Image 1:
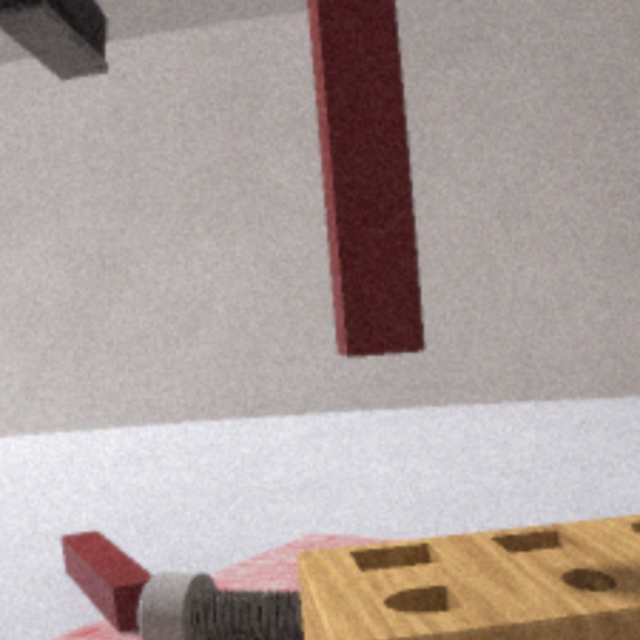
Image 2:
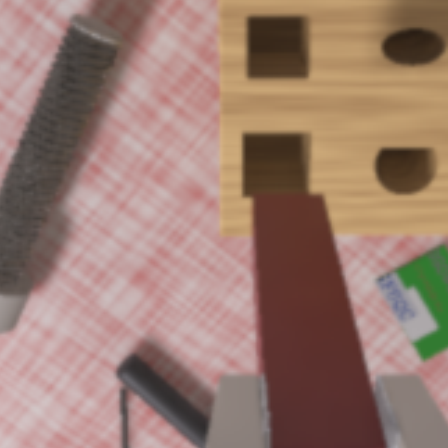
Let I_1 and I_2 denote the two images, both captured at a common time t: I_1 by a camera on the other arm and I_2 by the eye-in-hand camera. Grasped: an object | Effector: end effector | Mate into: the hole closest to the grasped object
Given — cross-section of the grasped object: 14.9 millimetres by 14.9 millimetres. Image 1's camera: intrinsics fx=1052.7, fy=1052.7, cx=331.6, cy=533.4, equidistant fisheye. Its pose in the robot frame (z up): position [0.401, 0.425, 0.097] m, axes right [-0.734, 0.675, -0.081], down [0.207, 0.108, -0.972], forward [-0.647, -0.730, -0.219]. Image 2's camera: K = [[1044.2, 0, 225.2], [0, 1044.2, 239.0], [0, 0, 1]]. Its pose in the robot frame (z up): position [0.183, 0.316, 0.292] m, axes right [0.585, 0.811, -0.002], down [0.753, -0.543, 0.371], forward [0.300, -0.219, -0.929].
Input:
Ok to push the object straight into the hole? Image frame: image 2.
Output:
Yes. It's lined up and straight, so push it straight in.
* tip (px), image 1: [379, 353]
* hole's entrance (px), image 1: [396, 556]
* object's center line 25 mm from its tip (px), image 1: [369, 225]
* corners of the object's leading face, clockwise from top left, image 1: [337, 354], [409, 348], [425, 351], [347, 358]
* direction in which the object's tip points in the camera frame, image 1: [0.08, 0.97, 0.22]
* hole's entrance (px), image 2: [276, 165]
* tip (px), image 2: [286, 226]
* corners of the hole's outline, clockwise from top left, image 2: [242, 132], [311, 132], [309, 197], [242, 198]
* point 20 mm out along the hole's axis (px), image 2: [280, 192]
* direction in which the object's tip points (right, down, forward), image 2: [0.00, -0.37, 0.93]
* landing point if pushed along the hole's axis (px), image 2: [278, 166]
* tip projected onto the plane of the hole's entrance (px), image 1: [394, 557]
